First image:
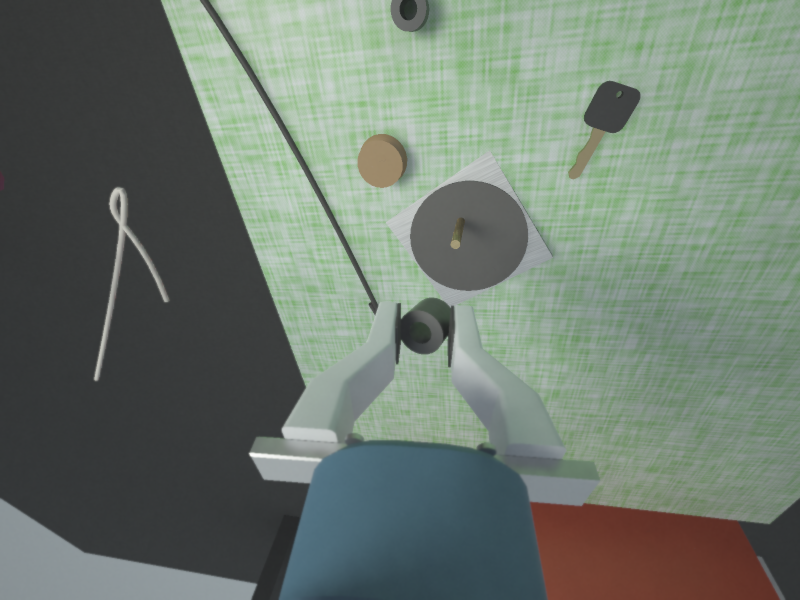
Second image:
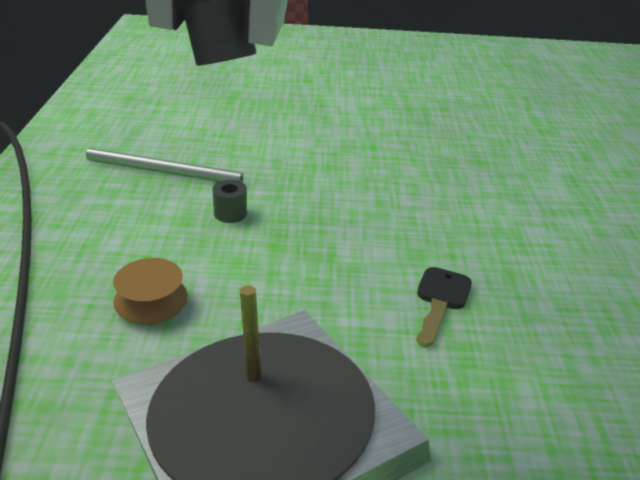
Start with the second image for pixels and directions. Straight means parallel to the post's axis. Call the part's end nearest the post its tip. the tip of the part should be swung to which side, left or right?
left
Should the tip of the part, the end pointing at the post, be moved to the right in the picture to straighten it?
No
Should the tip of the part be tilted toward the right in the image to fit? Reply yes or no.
no
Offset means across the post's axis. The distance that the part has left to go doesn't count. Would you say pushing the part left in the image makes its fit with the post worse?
Yes
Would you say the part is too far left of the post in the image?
Yes
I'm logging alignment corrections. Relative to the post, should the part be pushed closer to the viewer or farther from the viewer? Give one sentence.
It should be pushed closer to the viewer.
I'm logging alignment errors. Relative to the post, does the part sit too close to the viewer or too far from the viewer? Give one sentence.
It sits too far from the viewer.
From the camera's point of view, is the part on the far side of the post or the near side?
The far side
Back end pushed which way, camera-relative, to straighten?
Toward the camera.
